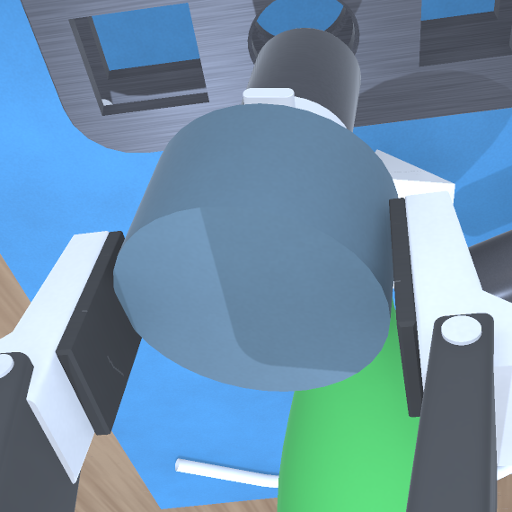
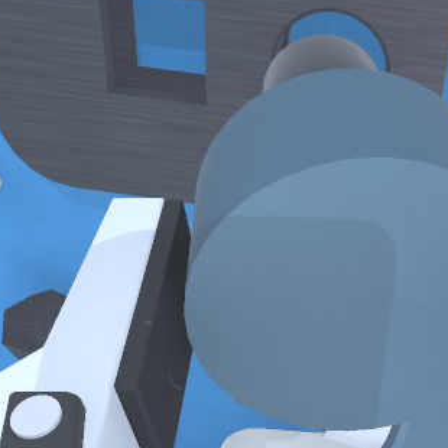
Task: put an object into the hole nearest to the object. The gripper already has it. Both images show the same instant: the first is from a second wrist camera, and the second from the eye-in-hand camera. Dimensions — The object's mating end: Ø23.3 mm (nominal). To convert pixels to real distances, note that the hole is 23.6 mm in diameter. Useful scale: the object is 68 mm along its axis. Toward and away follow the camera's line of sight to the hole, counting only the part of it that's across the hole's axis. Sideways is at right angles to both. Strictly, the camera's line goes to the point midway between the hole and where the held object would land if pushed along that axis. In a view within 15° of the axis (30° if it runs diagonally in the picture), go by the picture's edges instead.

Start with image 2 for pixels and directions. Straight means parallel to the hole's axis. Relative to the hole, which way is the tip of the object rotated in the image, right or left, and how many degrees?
Left, 13 degrees

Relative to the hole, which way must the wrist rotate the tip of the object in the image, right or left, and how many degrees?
Right, 13 degrees

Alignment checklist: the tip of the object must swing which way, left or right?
right
